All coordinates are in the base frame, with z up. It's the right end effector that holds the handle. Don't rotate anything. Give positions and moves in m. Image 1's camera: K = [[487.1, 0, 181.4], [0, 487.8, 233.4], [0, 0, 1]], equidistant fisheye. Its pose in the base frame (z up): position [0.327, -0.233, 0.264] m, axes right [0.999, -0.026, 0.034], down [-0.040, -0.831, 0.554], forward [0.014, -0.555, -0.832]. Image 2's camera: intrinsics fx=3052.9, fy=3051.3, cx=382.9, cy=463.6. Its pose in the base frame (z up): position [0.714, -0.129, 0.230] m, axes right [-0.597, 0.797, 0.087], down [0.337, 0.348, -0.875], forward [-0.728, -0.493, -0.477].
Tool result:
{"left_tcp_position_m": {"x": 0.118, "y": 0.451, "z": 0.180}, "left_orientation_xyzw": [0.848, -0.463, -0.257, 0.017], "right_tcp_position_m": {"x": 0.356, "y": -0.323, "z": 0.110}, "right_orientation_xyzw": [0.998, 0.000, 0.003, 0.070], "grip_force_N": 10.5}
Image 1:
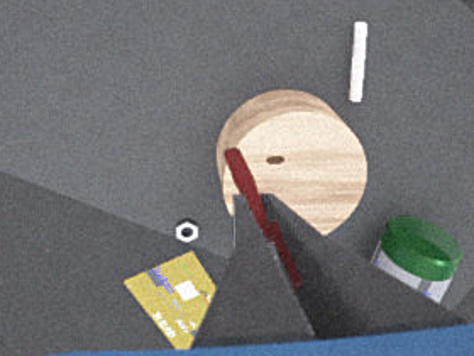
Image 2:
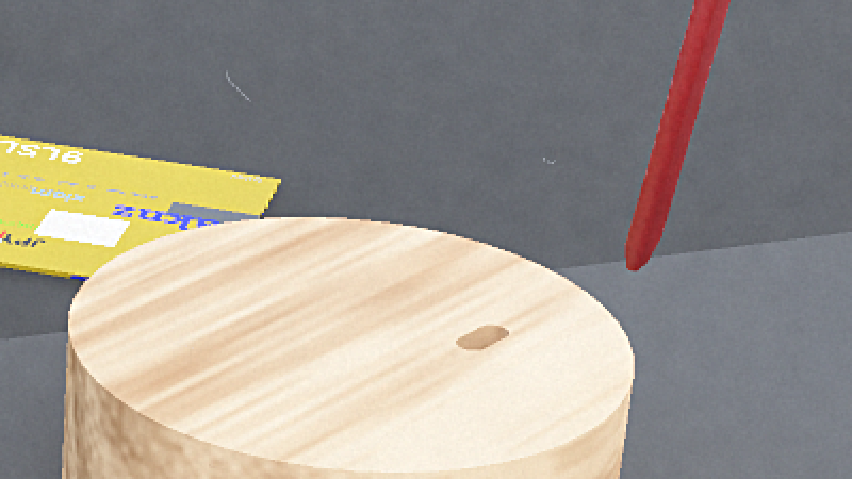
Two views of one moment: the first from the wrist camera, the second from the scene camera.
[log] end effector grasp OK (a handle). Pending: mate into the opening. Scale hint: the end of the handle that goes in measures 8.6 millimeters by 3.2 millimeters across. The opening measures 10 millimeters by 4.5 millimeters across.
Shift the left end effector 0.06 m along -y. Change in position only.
{"x": 0.000, "y": -0.060, "z": 0.000}

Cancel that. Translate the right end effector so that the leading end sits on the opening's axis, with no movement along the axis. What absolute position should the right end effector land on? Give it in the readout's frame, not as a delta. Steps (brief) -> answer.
Now at {"x": 0.356, "y": -0.323, "z": 0.110}
Move by {"x": 0.024, "y": -0.010, "z": 0.000}
x: 0.356 + 0.024 = 0.380
y: -0.323 - 0.010 = -0.333
z: 0.110 + 0.000 = 0.110
So: {"x": 0.380, "y": -0.333, "z": 0.110}
